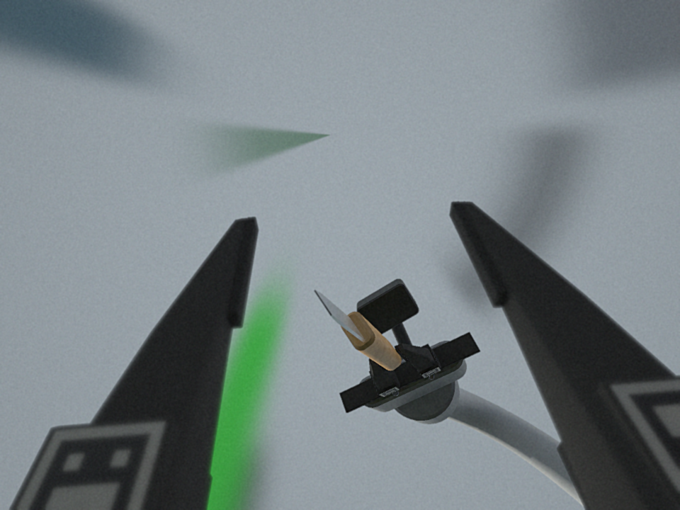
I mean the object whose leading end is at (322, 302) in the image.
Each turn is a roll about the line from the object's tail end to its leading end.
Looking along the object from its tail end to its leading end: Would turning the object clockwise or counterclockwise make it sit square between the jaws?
Counterclockwise
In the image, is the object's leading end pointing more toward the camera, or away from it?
Toward
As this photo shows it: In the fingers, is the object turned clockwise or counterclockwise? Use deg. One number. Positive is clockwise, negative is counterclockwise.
-11.9
